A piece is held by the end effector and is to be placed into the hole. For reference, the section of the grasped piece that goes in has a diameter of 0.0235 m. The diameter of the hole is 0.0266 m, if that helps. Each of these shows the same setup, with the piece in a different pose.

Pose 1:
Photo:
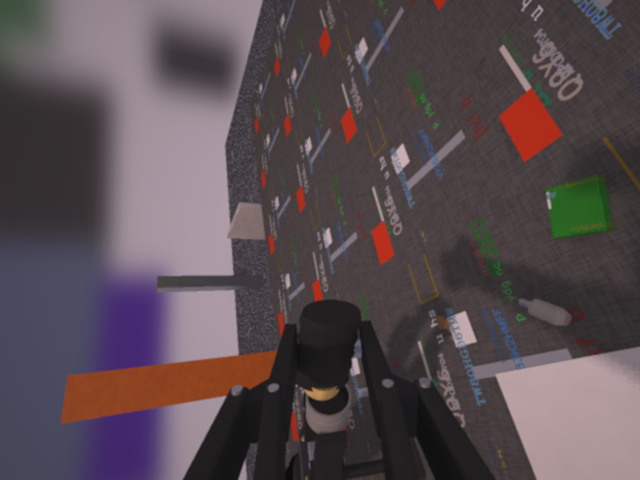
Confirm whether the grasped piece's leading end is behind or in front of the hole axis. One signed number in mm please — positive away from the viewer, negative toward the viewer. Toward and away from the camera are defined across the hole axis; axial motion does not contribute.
-13
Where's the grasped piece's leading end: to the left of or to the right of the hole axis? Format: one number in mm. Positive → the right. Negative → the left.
-5
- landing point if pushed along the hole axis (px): [320, 412]

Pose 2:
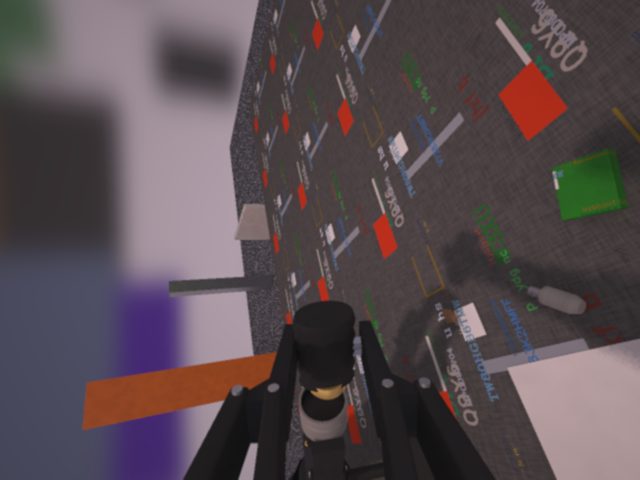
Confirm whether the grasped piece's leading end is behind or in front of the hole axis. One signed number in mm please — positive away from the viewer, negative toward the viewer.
-1
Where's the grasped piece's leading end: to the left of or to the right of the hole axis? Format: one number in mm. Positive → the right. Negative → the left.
3
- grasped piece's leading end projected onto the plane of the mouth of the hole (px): [328, 400]

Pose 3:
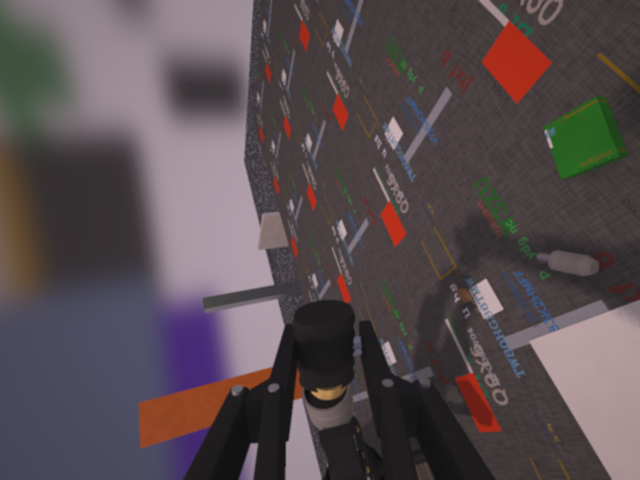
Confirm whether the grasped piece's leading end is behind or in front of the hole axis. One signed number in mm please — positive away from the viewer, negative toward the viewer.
-7
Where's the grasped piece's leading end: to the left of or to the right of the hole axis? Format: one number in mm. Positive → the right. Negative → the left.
2
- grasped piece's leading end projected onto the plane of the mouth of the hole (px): [331, 395]

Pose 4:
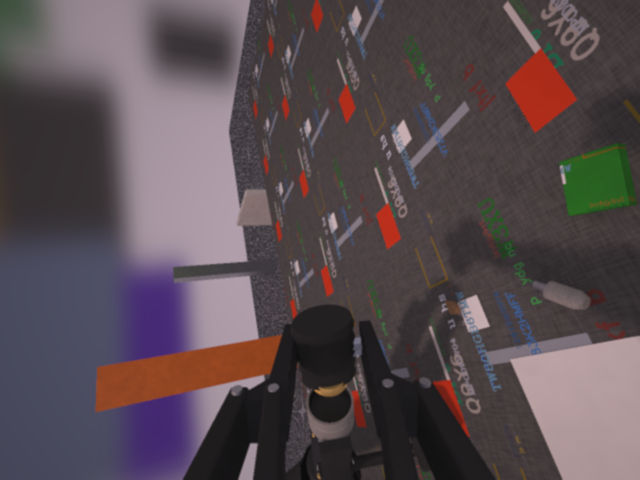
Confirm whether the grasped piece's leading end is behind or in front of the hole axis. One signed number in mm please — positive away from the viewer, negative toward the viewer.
1
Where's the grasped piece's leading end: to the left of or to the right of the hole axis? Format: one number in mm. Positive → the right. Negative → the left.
1
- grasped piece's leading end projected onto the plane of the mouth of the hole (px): [331, 398]

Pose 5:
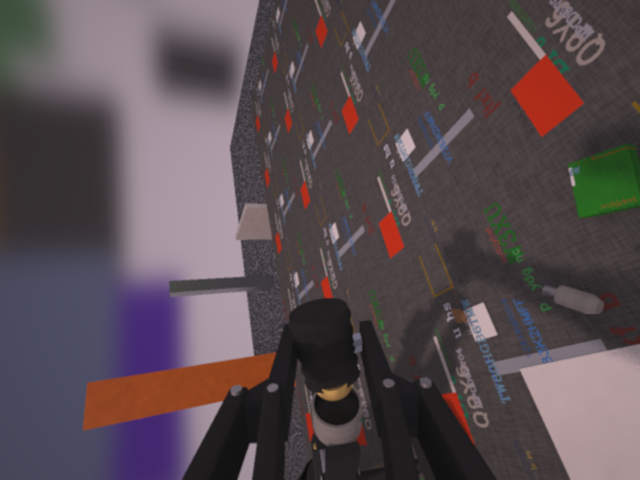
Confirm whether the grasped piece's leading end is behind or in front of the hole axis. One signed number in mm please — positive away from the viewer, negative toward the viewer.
3
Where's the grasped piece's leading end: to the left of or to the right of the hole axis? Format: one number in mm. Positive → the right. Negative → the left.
-1
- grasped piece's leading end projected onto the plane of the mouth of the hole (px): [334, 398]

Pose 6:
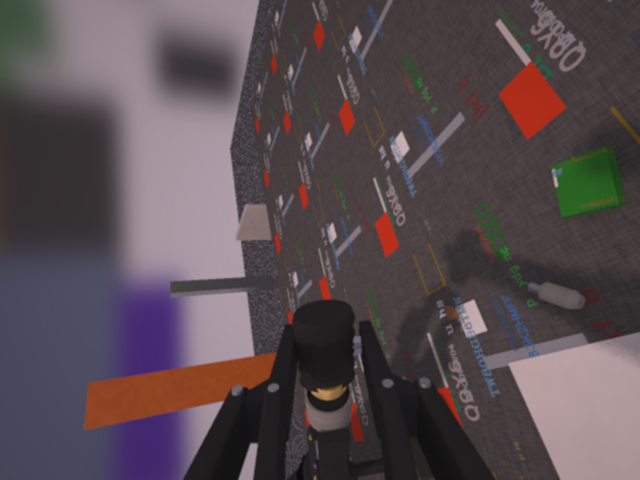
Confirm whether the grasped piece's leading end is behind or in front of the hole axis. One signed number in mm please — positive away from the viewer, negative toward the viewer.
-8
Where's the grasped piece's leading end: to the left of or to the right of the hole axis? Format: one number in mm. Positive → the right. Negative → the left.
0
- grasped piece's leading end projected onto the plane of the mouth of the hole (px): [328, 401]

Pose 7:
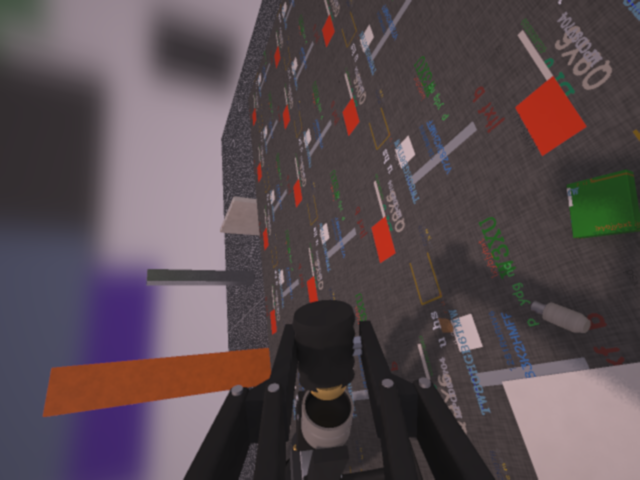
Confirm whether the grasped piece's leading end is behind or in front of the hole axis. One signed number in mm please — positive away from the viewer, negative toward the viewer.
8
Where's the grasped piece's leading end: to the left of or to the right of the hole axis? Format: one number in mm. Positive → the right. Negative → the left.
-2
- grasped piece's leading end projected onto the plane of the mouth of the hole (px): [326, 393]

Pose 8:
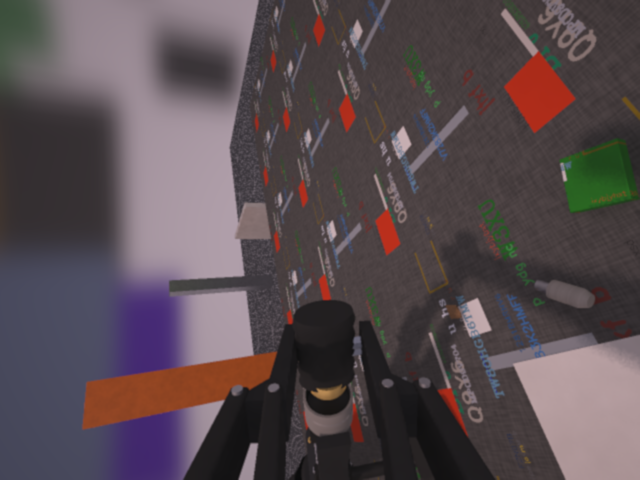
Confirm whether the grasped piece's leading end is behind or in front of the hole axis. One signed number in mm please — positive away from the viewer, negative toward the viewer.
0
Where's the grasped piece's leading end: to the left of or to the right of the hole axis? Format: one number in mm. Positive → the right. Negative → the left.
0
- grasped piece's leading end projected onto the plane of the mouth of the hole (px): [327, 393]
